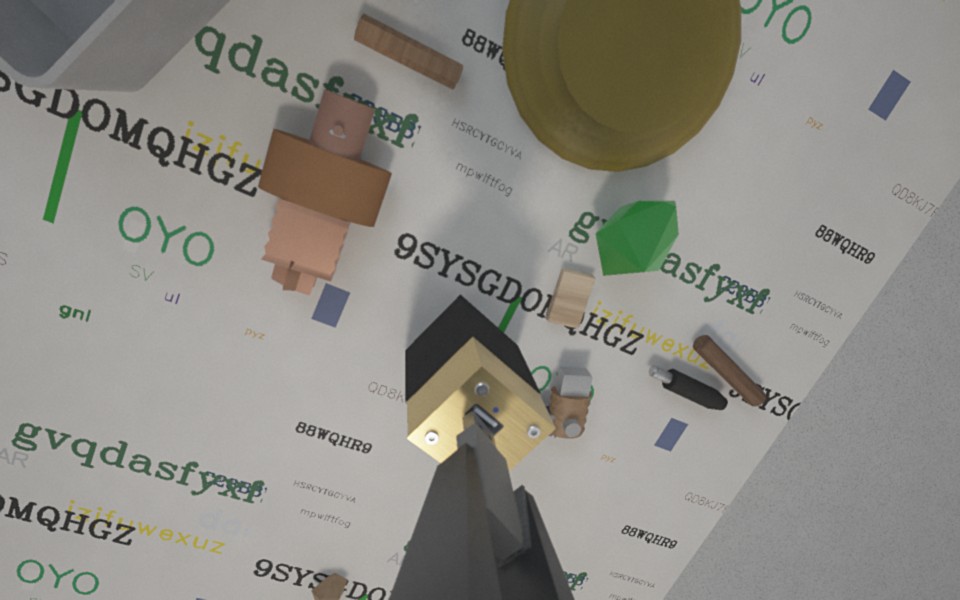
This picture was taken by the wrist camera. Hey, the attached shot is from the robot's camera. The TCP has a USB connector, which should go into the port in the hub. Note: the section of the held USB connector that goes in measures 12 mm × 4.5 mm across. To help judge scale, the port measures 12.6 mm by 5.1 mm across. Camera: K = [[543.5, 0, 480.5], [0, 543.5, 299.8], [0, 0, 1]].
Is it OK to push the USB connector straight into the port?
No. Tilt the USB connector's rear end 2° right, pivoting on its tip. Twist it 10° counterclockwise, as seen from its rear end. Shift the USB connector 2 mm right and 1 mm towards the camera. Then guide it straight in.
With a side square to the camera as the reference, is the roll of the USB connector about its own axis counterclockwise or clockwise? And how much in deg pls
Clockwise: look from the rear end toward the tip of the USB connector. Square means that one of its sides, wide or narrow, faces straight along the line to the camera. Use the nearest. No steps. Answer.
counterclockwise, 28°
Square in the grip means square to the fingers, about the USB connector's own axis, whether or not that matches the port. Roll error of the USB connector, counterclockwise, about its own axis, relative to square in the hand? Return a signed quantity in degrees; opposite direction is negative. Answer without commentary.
-10
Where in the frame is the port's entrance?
(484, 420)
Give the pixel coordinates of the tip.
(478, 426)
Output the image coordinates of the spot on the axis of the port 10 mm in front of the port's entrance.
(488, 438)
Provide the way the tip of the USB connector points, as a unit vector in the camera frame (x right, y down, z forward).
[-0.09, -0.32, 0.94]
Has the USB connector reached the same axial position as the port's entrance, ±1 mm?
yes
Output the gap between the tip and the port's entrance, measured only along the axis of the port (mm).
0 mm
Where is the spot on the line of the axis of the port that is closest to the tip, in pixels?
(484, 421)
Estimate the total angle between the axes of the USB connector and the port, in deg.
3°
